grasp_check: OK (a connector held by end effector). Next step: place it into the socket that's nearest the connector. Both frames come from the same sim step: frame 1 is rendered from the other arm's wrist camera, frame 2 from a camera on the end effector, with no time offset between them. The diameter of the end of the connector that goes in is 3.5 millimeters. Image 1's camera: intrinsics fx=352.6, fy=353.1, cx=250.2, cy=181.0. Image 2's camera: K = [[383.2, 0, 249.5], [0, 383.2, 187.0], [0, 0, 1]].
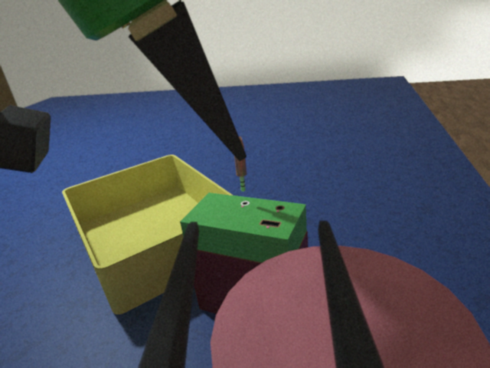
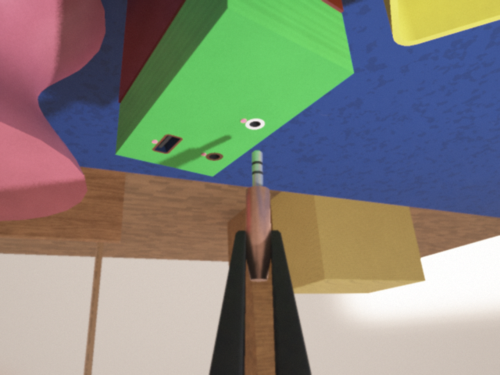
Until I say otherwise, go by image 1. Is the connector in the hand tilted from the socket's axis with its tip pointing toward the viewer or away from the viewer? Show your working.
If it were straight, the connector would be seen about 61° from end-on
It's seen about 59° from end-on
Its tail end leans 61 - 59 = 2° toward the viewer, so its tip points away from the viewer
Answer: Away
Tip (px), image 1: (243,190)
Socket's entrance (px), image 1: (245,203)
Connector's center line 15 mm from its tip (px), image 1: (241,173)
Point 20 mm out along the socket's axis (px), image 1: (242,179)
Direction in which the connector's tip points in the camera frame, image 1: [0.08, 0.86, 0.50]
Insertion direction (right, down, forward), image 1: [0.11, 0.88, 0.46]
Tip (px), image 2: (257,151)
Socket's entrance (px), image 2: (255,124)
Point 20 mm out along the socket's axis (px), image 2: (258,176)
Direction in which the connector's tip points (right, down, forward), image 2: [0.00, -0.93, 0.37]
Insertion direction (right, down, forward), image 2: [-0.06, -0.92, 0.39]
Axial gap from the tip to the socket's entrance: 11.0 mm
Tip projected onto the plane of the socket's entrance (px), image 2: (255,124)
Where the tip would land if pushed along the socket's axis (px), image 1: (245,203)

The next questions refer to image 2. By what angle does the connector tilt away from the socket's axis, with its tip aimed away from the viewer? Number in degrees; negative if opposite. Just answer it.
-1
